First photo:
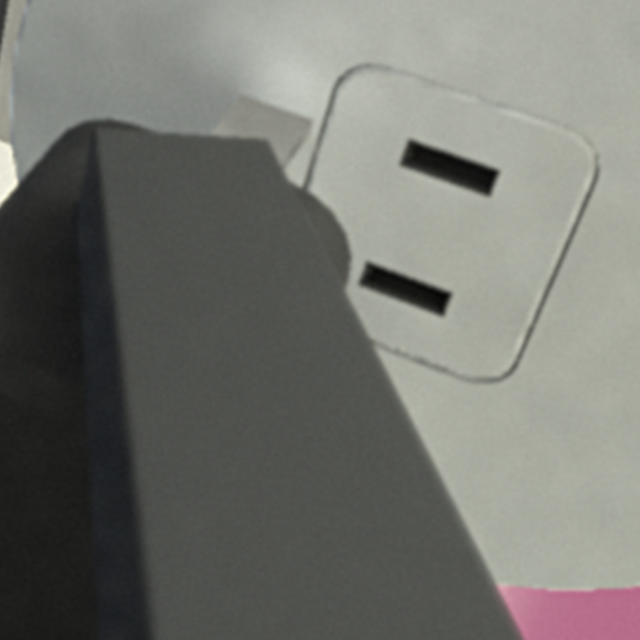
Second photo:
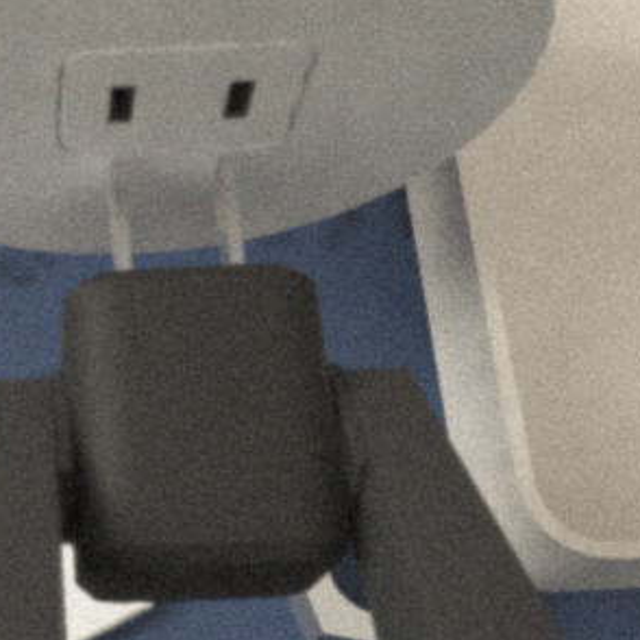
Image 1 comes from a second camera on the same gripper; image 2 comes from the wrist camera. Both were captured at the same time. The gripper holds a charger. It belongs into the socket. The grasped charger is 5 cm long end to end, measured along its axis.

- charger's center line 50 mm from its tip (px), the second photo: (206, 583)
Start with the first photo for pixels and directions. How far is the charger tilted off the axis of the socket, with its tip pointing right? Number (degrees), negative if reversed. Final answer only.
0
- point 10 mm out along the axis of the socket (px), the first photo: (390, 292)
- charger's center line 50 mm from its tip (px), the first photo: (2, 531)
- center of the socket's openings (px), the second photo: (179, 102)
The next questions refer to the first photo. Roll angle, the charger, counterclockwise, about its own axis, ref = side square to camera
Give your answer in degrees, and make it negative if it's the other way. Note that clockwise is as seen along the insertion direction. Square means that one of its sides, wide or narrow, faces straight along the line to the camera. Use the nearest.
16
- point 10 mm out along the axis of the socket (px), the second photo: (185, 183)
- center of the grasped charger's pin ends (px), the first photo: (259, 173)
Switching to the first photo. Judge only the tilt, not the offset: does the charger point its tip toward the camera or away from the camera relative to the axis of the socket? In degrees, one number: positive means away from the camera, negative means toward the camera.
-1
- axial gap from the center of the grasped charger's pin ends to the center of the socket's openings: 0 mm
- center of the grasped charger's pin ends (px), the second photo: (168, 169)
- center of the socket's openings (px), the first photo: (426, 229)
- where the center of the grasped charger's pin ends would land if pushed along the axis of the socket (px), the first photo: (260, 171)
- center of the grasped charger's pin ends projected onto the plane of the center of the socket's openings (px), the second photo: (168, 167)
